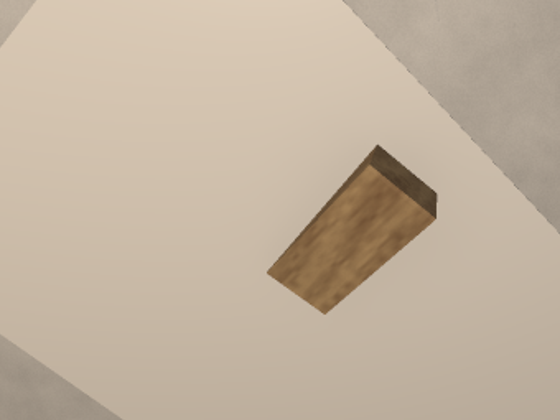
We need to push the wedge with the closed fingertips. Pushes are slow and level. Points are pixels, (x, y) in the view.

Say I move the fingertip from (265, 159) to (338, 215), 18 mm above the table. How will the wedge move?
It slides along with almost no turn.
